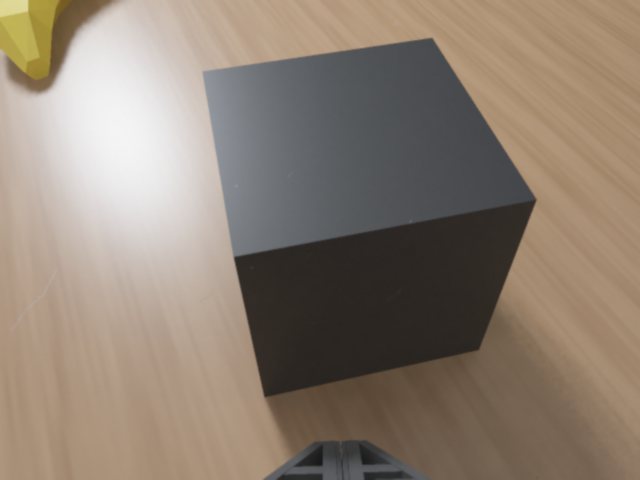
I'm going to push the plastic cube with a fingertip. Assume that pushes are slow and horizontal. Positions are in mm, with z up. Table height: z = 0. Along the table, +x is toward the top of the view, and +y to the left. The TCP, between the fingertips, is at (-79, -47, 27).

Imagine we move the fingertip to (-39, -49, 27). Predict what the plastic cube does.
It slides along with almost no turn.
